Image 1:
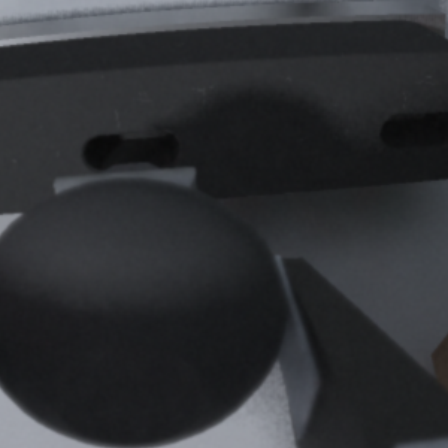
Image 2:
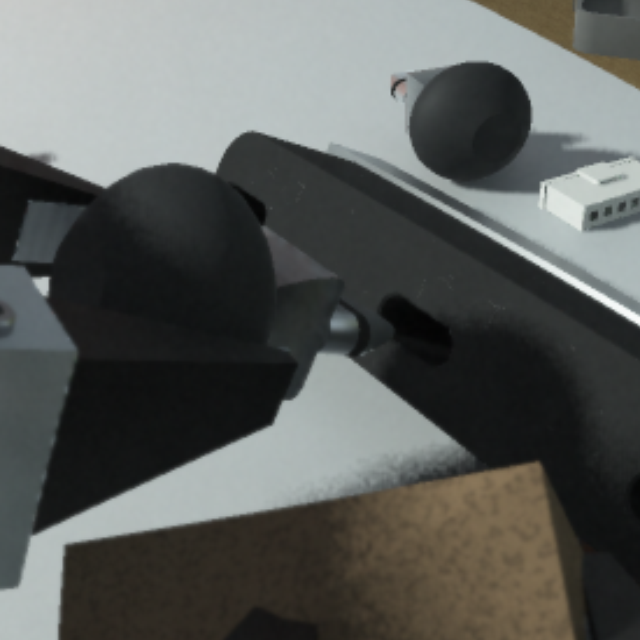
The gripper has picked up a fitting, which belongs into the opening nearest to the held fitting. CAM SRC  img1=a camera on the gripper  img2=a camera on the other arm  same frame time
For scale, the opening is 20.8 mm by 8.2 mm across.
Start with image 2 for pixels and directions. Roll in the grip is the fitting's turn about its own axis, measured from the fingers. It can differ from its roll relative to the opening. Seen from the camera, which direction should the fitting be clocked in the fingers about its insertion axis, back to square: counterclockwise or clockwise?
clockwise

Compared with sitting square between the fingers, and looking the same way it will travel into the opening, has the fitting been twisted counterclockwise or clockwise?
counterclockwise
